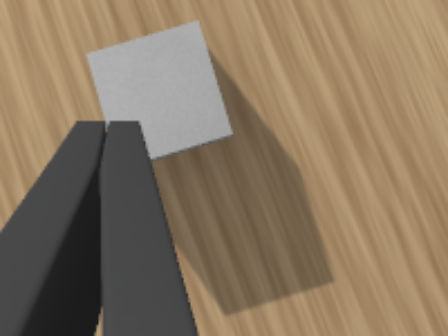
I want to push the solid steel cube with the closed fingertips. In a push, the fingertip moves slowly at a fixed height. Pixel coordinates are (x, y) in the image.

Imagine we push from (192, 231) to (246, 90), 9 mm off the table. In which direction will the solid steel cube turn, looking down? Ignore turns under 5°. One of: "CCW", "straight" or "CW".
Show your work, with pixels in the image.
In the image, it goes mostly up.
The center of mass is at (160, 97).
The push's line passes right of the center of mass.
Pushing up, right of the center of mass, turns it counterclockwise.
Answer: CCW
